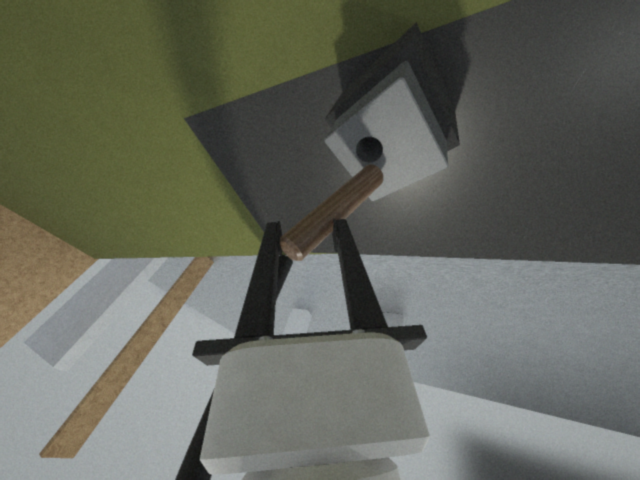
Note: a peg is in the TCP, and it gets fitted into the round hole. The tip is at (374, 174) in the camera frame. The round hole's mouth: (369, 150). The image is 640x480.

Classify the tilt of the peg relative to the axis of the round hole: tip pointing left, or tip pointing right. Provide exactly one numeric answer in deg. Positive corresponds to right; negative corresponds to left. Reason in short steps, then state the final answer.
Tip at (374, 174)
50 mm back along its center line: (335, 209)
If it were straight, that would be at (362, 218)
The difference has a component of 28.2 px left
At about 1.49 px/mm, that's 28.2 / 1.49 = 18.9 mm
Its rear end leans asin(18.9 / 50) = 22° that way, so its tip points right
Answer: 22
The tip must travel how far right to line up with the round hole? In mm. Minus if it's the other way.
-9.1
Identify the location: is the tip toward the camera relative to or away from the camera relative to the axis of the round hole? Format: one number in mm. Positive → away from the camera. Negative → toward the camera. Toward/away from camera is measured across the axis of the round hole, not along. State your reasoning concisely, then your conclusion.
Tip at (374, 174), round hole at (369, 150)
Gap along the axis ≈ 7.3 mm
Pushed straight in, it lands at (375, 169)
Its miss has a component of 17.3 px away from the camera
Scale that way ≈ 1.2 px/mm
Offset = 17.3 / 1.2 = 14.4 mm
Answer: 14.4
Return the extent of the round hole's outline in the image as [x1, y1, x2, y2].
[355, 136, 383, 162]
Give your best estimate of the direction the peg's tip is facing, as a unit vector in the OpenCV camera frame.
[0.64, -0.62, 0.46]
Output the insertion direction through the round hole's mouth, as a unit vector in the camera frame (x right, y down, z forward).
[0.30, -0.76, 0.58]
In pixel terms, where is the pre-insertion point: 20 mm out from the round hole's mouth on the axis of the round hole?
(364, 164)
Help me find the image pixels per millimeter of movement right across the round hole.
1.3
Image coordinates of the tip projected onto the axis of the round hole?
(367, 155)
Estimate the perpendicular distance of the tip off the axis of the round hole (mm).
17.0
